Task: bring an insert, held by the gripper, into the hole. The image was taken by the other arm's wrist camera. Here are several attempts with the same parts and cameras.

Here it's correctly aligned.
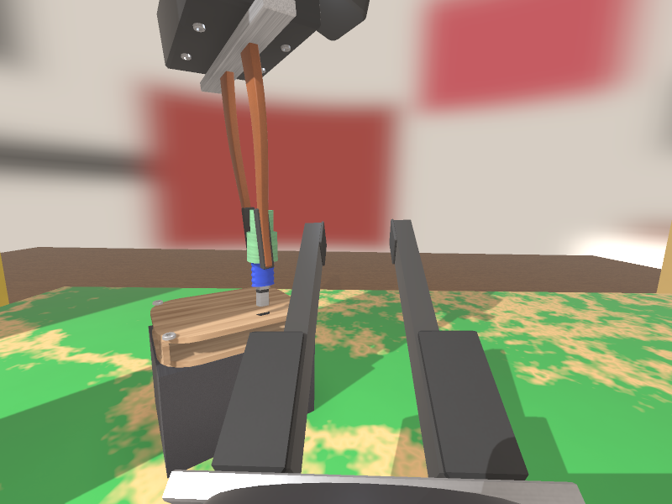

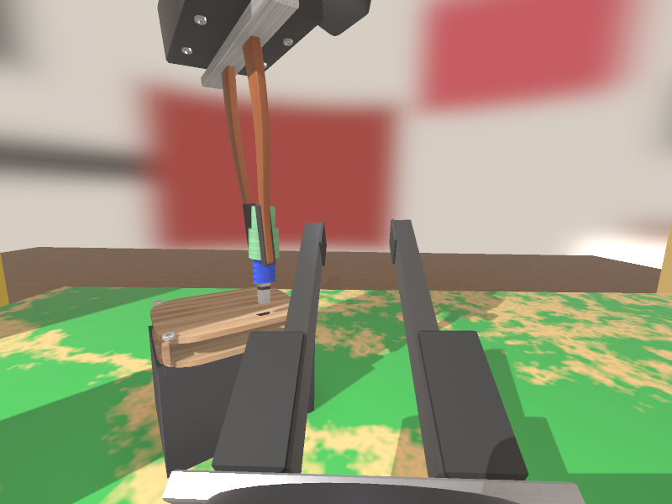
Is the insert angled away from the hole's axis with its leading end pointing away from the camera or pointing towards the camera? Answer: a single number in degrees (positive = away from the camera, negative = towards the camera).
0
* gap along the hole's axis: 8 mm

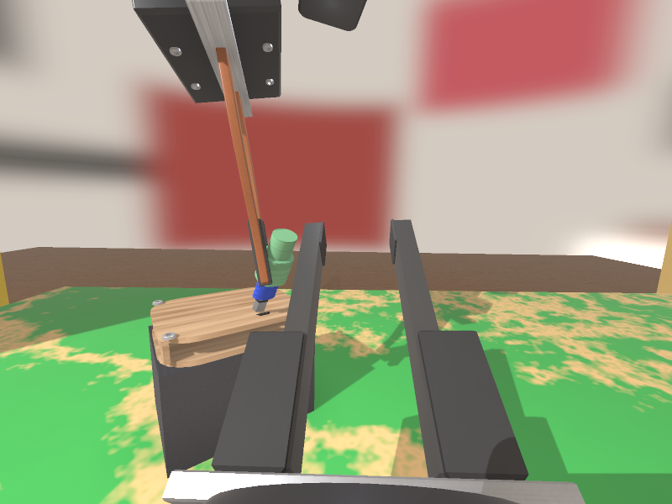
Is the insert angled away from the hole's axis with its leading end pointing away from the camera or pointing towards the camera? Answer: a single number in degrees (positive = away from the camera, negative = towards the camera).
29
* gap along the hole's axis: 3 mm

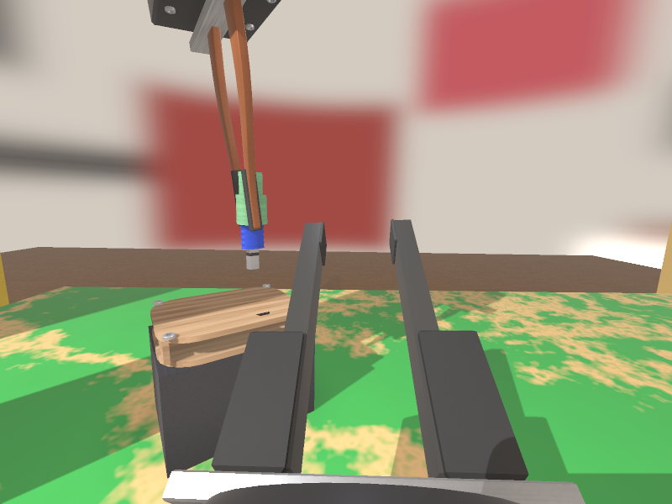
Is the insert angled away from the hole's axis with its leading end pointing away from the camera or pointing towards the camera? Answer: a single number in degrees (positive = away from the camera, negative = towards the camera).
3
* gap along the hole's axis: 29 mm

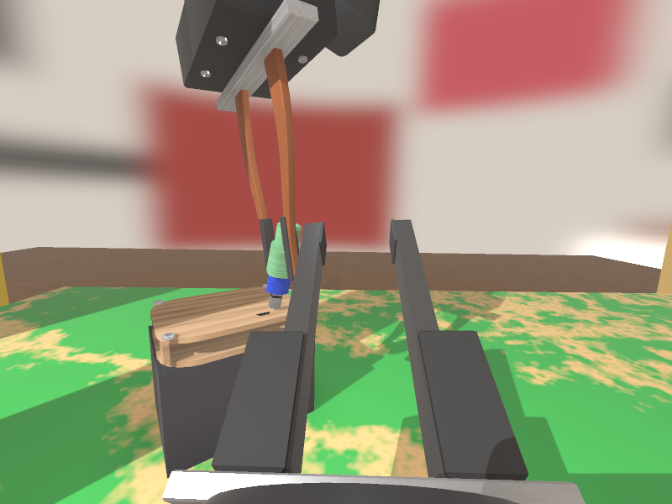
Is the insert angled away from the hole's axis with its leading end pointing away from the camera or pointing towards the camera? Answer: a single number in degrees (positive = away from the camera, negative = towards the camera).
22
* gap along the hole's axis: 2 mm

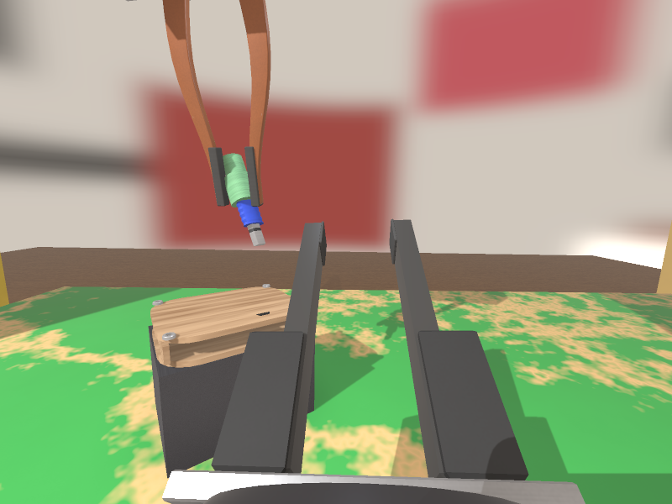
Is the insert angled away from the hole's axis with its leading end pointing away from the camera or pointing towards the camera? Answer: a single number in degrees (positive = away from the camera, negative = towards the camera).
-21
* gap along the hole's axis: 45 mm

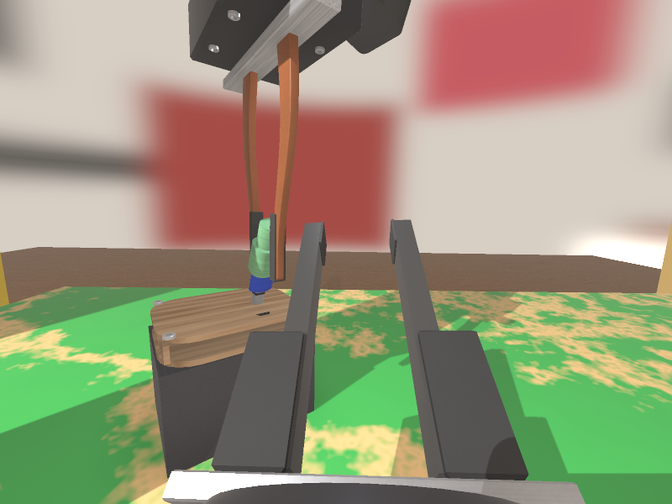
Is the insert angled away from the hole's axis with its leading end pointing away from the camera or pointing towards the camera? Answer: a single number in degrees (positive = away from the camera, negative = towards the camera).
28
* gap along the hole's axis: 7 mm

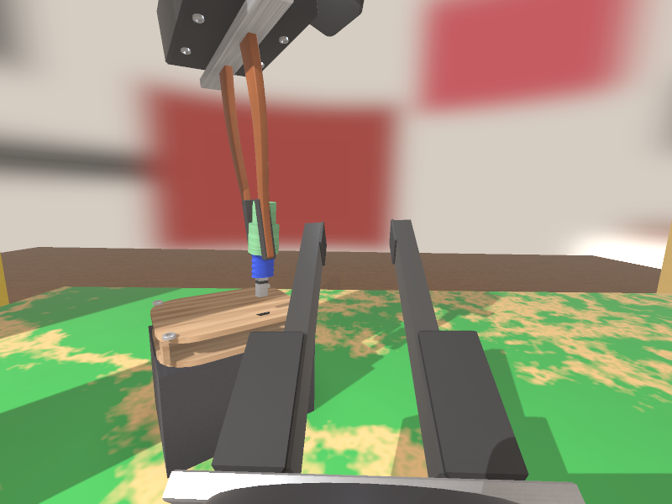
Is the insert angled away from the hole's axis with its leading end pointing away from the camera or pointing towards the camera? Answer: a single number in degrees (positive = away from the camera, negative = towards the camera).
5
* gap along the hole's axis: 11 mm
